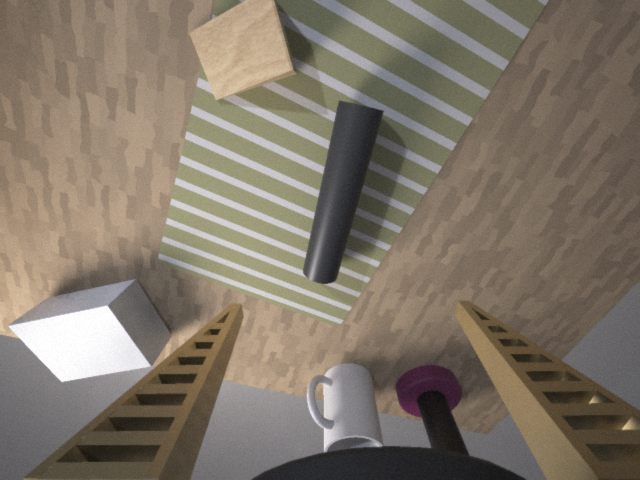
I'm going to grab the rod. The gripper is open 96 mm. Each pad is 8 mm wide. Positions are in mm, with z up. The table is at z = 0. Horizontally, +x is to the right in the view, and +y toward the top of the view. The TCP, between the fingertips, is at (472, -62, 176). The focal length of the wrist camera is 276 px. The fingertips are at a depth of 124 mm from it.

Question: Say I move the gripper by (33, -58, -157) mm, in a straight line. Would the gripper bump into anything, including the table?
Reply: Yes.

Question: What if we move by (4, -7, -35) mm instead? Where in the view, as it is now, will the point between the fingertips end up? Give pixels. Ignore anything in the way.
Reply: (350, 278)

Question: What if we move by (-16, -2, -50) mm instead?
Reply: (315, 257)

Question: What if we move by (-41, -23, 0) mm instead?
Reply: (263, 345)

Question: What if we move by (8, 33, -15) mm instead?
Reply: (367, 227)
